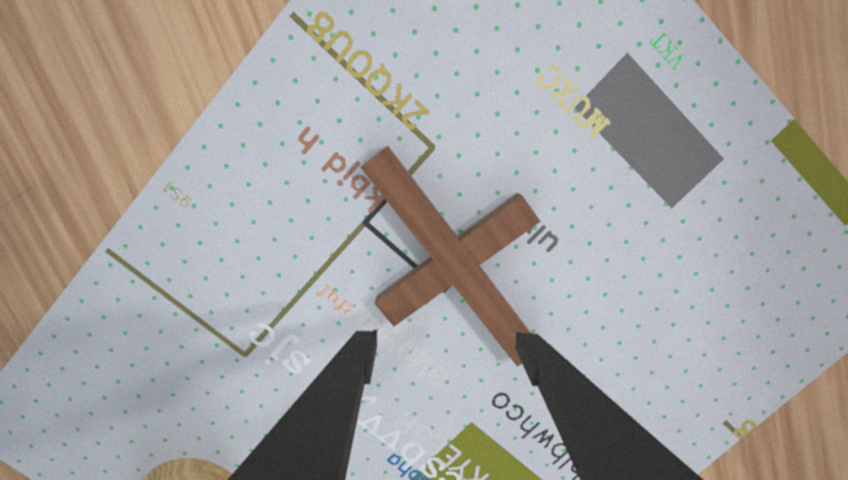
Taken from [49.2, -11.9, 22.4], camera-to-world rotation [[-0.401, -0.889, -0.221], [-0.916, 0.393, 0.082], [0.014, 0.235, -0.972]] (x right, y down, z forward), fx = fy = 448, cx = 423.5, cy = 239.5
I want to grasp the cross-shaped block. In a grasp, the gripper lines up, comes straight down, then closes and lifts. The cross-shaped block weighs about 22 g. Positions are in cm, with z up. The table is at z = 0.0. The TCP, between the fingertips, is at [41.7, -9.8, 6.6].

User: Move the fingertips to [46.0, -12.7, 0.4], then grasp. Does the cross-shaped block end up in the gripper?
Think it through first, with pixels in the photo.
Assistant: Open fingertips: [405, 184] and [512, 187]
Their height above the table: 0.4 cm
Way in: a finger hits the cross-shaped block at [401, 193].
Answer: No.
